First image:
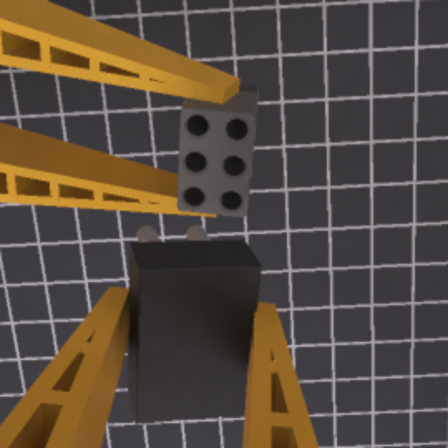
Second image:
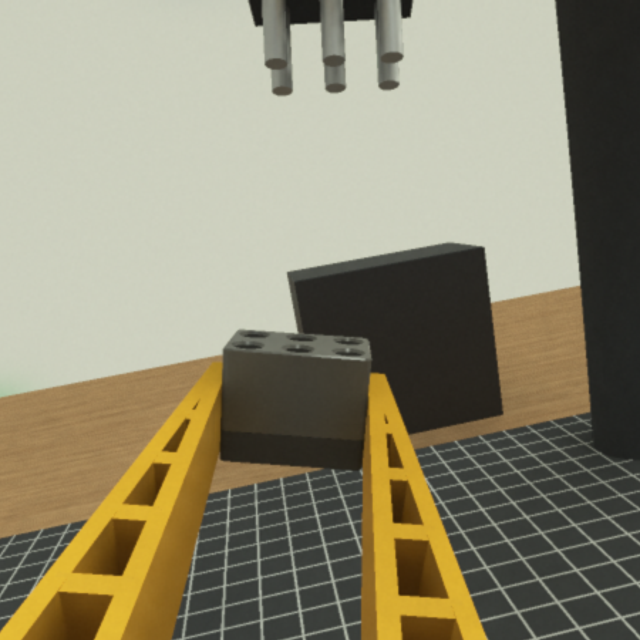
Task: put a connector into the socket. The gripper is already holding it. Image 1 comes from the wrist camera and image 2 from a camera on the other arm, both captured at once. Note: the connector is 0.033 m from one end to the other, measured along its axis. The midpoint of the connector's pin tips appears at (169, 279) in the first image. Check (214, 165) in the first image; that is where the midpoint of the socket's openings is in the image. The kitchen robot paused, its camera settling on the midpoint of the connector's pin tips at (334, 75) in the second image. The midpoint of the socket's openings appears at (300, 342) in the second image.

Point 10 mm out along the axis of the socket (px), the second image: (302, 303)
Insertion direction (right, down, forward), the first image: [0.04, -0.56, 0.83]
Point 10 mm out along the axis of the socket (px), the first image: (211, 178)

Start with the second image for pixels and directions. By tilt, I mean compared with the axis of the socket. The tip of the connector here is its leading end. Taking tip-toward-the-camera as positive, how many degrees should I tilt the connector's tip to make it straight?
-18 degrees

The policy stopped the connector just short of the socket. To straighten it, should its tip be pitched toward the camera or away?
Its tip should be pitched away from the camera.
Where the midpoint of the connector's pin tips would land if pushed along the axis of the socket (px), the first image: (196, 176)

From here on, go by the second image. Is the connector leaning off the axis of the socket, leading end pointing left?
No

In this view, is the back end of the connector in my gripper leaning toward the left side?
Yes

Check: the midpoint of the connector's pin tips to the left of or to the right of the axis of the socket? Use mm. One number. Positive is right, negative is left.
4.1
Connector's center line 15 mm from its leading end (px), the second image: (331, 8)

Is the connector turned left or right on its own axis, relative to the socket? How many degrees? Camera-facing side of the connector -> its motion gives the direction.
Left, 1°
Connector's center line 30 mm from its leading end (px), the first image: (193, 340)
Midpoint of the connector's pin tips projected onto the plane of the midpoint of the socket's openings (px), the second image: (316, 349)

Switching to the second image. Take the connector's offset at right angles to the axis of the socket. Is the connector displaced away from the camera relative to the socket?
No

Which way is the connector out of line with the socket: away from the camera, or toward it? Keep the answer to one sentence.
It is out of line toward the camera.
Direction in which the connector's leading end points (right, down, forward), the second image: [0.05, 1.00, -0.06]

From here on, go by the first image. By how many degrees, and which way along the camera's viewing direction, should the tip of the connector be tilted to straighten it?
10° toward the camera

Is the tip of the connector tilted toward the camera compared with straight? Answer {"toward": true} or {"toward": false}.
{"toward": false}

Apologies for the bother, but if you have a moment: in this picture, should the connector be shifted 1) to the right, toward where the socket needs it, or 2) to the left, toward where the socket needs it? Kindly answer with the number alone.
1

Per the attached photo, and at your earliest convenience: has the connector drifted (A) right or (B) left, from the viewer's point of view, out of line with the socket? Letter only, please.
B

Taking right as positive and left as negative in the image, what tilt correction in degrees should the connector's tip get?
16°
